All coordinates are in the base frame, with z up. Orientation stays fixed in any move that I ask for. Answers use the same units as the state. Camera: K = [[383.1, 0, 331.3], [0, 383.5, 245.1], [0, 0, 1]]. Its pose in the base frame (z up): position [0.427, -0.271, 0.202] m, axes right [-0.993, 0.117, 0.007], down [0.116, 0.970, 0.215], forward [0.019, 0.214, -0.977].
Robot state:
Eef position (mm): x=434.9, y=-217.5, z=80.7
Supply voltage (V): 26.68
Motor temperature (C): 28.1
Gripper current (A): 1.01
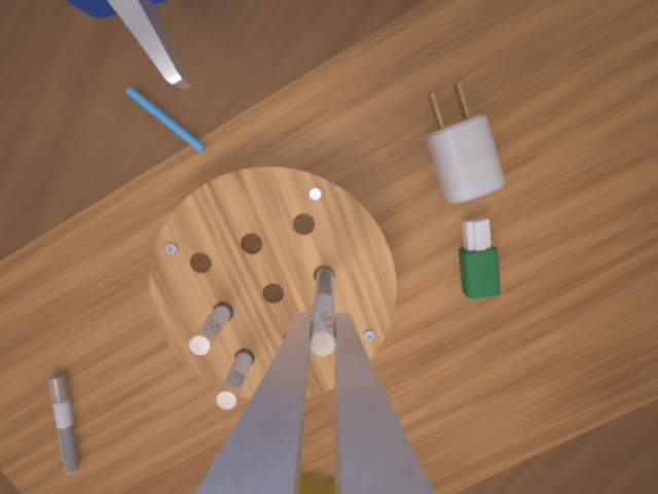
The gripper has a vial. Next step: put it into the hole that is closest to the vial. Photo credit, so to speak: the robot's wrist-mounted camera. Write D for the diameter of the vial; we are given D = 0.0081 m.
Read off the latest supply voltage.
26.68 V

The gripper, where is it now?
x=434.9, y=-217.5, z=80.7

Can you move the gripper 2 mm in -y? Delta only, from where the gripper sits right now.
x=0.0, y=-2.0, z=0.0
